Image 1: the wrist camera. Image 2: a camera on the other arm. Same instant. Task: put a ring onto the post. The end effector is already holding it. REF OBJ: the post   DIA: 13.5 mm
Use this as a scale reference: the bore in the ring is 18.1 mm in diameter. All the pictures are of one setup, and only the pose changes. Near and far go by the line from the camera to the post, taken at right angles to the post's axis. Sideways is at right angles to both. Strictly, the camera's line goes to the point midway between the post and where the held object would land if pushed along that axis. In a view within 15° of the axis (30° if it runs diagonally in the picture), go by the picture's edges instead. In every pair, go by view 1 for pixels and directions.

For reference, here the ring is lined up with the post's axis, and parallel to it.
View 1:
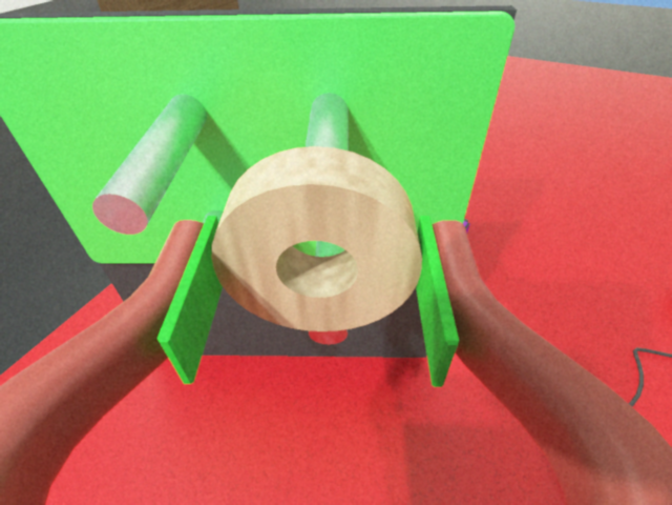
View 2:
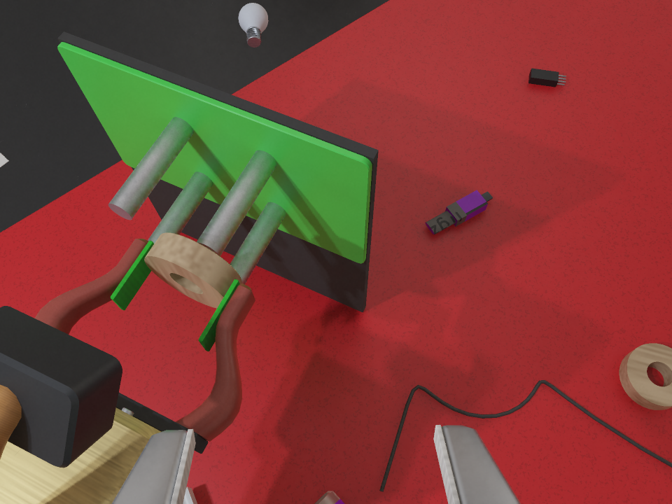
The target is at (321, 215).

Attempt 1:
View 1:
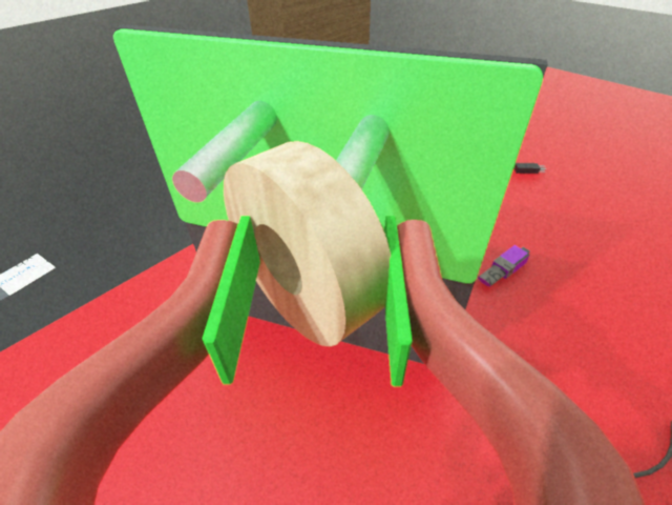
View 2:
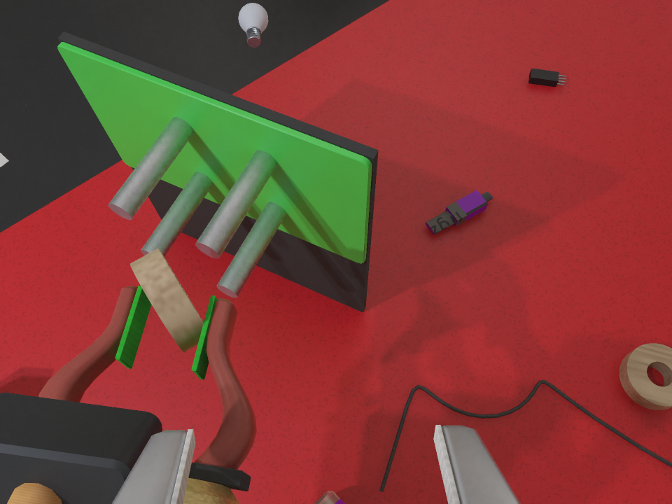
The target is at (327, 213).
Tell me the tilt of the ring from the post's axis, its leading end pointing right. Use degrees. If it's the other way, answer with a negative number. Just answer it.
+27.9
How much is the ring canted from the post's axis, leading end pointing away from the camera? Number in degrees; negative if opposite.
-12.7
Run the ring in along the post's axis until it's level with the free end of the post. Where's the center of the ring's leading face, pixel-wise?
(356, 173)
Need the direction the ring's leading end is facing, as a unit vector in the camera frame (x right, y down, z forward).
[0.75, -0.46, 0.47]

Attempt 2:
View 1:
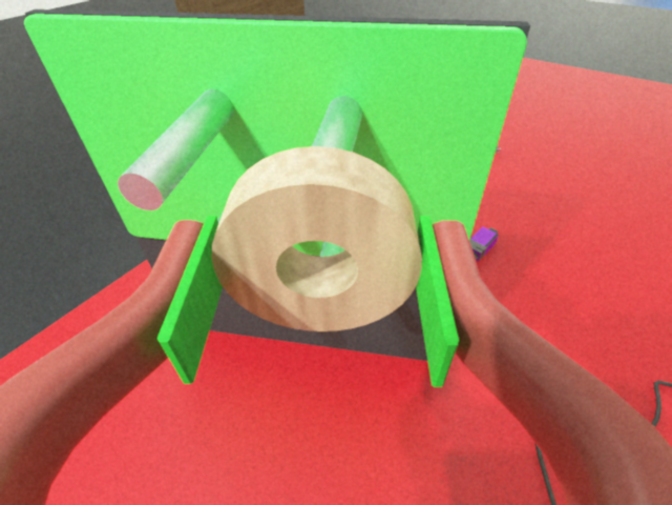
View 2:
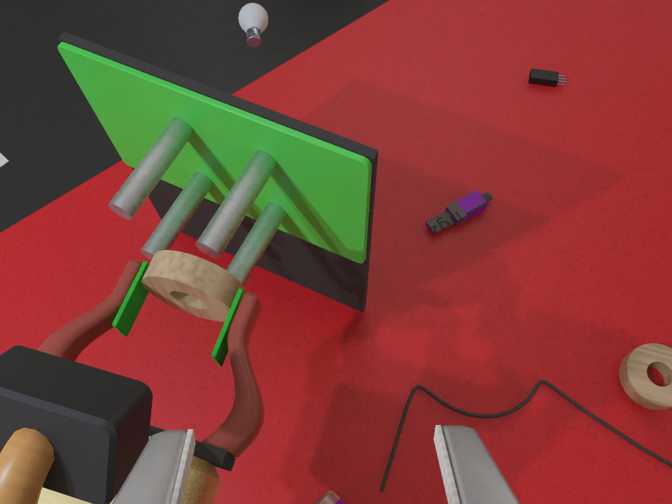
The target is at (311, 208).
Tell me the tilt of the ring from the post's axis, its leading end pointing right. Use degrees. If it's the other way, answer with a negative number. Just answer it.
-8.0
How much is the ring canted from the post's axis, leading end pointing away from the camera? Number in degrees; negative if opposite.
+2.5
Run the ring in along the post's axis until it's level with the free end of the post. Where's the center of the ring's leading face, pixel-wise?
(330, 196)
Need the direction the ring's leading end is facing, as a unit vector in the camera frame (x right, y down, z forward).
[0.02, -0.70, 0.72]

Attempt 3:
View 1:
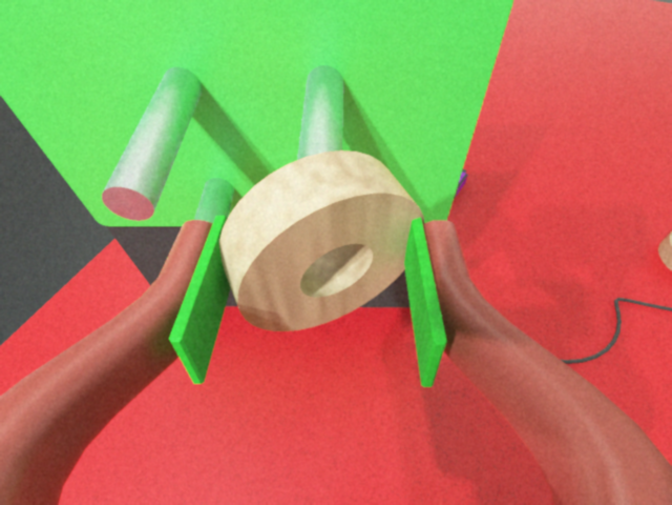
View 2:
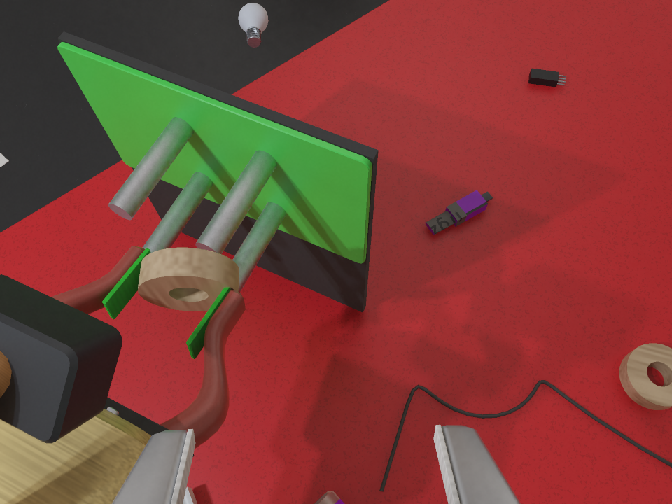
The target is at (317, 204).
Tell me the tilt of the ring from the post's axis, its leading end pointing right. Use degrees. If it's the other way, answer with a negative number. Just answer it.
-26.7
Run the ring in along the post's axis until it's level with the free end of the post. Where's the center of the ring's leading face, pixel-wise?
(315, 191)
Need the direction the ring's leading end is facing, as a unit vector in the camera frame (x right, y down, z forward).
[-0.43, -0.73, 0.53]
